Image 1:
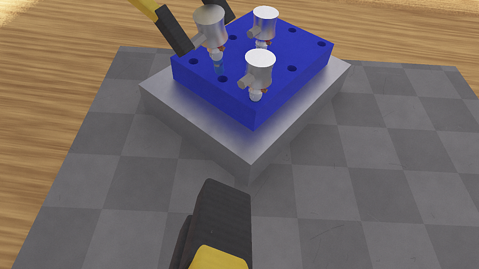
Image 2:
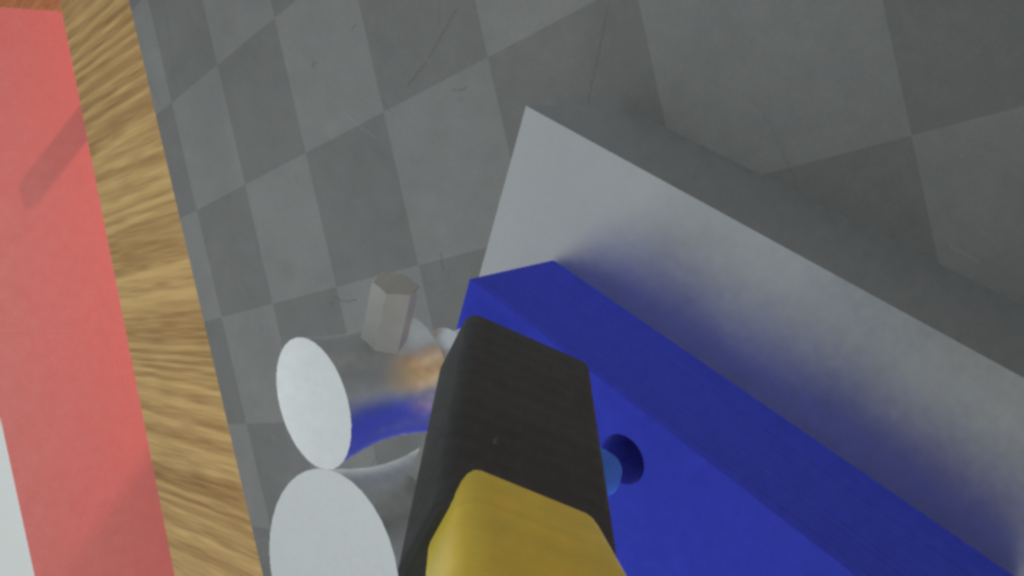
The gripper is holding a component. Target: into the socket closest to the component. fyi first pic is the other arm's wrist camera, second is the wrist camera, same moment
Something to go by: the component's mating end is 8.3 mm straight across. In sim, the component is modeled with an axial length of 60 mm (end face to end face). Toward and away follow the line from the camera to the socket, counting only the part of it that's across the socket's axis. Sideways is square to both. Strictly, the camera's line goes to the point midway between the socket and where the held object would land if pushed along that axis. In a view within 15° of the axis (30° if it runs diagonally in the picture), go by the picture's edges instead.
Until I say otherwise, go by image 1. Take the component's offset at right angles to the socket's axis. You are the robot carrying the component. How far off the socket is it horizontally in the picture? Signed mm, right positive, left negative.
-2.4 mm
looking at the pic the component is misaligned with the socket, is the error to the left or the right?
to the left
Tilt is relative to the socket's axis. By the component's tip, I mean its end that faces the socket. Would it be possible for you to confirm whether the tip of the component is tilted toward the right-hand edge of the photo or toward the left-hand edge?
It is tilted toward the right-hand edge.
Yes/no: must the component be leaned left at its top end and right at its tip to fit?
no
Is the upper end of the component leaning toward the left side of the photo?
Yes
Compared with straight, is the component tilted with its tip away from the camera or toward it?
It's tilted with its tip away from the camera.
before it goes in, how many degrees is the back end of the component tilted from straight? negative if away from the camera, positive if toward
+8°
